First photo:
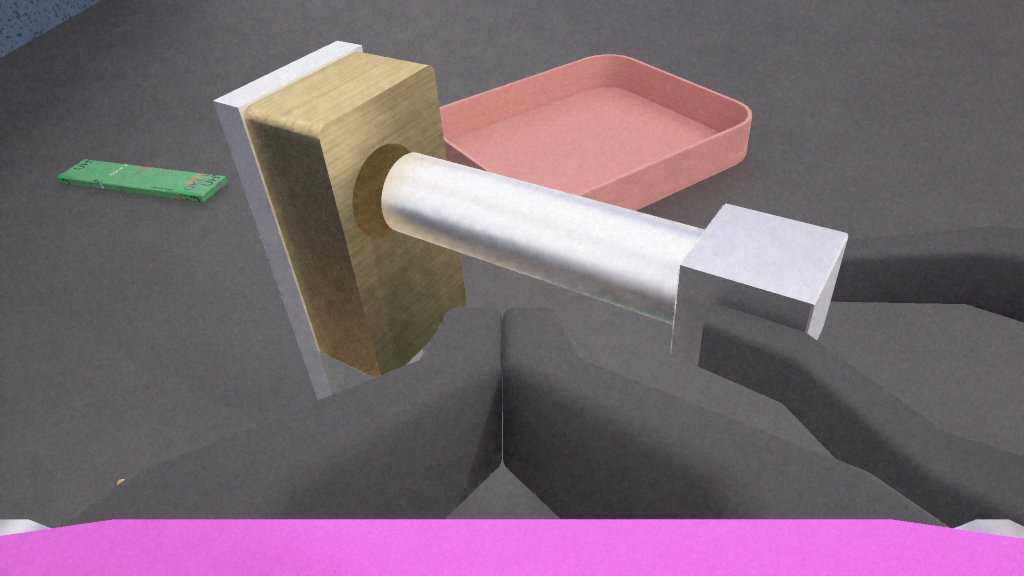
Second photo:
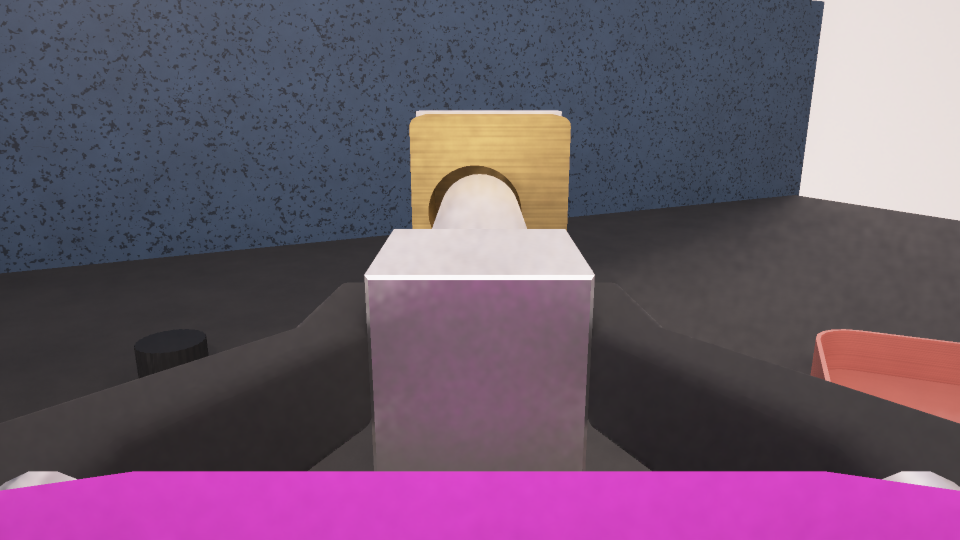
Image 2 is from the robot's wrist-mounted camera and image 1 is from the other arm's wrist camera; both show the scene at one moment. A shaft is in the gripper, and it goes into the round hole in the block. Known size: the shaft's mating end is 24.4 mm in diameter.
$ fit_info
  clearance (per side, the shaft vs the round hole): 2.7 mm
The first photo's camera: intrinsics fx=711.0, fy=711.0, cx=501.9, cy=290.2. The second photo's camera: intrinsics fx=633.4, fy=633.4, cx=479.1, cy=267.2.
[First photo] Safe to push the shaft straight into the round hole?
Yes. It's lined up and straight, so slide it straight in.
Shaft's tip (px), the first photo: [408, 192]
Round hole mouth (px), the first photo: [387, 191]
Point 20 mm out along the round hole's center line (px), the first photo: [438, 207]
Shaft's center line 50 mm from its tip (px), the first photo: [551, 235]
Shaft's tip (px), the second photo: [479, 213]
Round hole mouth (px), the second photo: [474, 212]
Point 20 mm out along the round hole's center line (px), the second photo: [474, 224]
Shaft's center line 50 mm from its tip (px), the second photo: [479, 252]
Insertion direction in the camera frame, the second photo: [0.00, -0.26, 0.97]
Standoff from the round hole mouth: 7.6 mm
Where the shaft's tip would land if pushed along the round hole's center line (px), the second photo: [479, 209]
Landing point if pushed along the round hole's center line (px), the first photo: [389, 186]
